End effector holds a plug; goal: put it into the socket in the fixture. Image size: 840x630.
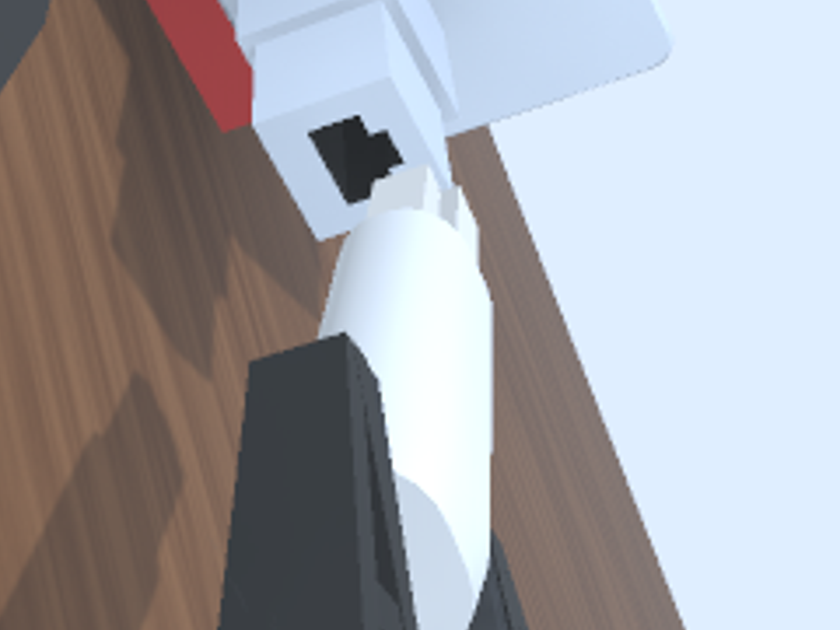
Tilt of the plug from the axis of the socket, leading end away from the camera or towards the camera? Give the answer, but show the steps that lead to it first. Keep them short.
If it were straight, the plug would be seen about 43° from end-on
It's seen about 24° from end-on
Its back end leans 43 - 24 = 19° towards the camera, so its leading end points away from the camera
Answer: Away
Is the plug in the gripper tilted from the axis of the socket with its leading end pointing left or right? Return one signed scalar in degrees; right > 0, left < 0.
7
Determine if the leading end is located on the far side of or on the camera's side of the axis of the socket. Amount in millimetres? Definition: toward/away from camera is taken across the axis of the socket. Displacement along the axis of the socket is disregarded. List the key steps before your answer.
Leading end at (422,221), socket at (353,160)
Gap along the axis ≈ 14.9 mm
Pushed straight in, it lands at (410,130)
Its miss has a component of 28.1 px towards the camera
Scale that way ≈ 6.71 px/mm
Offset = 28.1 / 6.71 = 4.2 mm
Answer: Camera's side, 4.2 mm
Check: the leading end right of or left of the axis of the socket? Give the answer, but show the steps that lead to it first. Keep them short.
Leading end at (422,221), socket at (353,160)
Gap along the axis ≈ 14.9 mm
Pushed straight in, it lands at (410,130)
Its miss has a component of 60.5 px right
Scale that way ≈ 8.13 px/mm
Offset = 60.5 / 8.13 = 7.4 mm
Answer: Right
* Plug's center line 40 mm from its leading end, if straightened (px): (471,583)
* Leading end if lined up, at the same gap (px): (359,252)
